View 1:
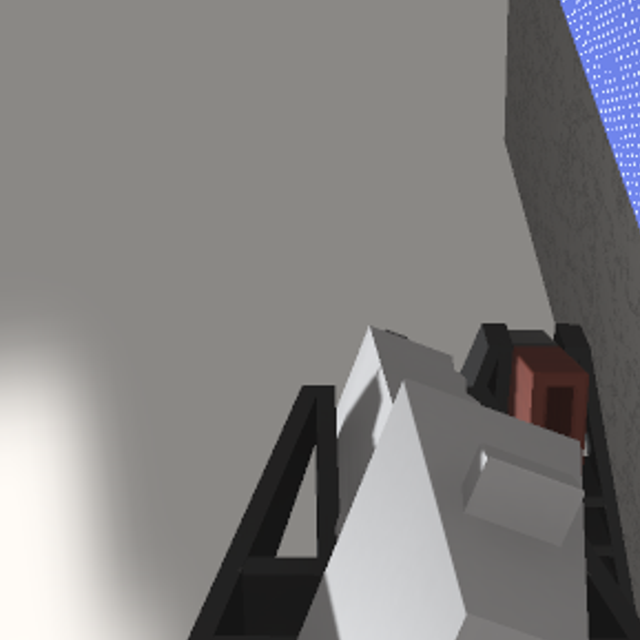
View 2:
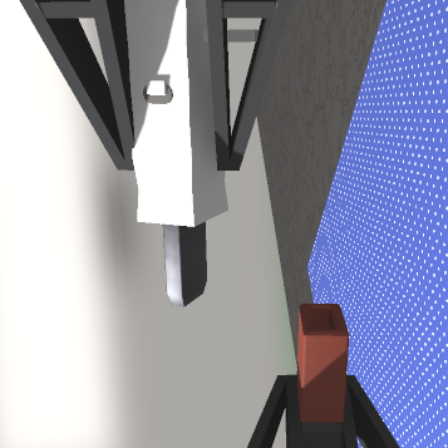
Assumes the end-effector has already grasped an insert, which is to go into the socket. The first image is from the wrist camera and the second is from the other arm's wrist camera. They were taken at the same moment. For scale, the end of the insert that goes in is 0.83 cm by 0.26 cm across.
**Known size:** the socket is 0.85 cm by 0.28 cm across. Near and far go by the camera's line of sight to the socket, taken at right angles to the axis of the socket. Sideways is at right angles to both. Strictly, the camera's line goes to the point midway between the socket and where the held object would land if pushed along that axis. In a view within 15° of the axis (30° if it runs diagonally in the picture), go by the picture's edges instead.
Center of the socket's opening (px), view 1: (558, 426)
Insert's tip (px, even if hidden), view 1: (380, 365)
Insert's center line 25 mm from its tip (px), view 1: (400, 435)
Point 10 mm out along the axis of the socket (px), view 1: (581, 455)
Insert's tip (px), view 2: (188, 299)
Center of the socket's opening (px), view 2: (323, 316)
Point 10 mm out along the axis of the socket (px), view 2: (326, 244)
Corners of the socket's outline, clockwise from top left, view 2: (310, 306), (330, 306), (336, 328), (314, 328)
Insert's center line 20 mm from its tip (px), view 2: (181, 156)
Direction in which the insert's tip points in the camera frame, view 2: [0.00, 0.91, 0.42]
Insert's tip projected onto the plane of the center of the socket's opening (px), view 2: (188, 300)
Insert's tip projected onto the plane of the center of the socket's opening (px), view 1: (380, 365)
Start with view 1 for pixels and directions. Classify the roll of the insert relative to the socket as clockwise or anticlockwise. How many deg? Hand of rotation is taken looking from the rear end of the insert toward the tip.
Clockwise, 20°
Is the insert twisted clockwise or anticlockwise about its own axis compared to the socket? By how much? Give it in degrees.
Clockwise, 20°
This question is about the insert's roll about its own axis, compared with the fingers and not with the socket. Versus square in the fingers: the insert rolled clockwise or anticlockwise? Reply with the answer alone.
Clockwise
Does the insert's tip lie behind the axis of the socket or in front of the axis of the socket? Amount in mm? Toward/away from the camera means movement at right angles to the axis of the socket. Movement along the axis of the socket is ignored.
In front, 15.3 mm
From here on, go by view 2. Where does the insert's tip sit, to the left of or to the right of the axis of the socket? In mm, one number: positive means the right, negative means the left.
-19.0
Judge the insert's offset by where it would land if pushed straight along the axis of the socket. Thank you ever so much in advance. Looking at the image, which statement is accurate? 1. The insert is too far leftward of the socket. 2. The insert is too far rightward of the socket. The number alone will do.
1
